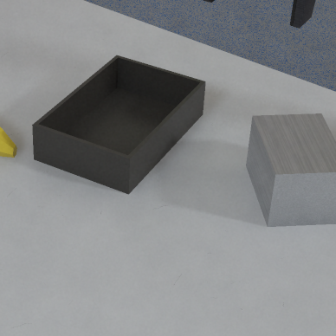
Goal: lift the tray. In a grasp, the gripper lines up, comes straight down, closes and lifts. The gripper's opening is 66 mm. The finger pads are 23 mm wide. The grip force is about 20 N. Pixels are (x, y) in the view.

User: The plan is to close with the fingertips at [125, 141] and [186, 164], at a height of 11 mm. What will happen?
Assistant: It's held firmly, and lifts cleanly.
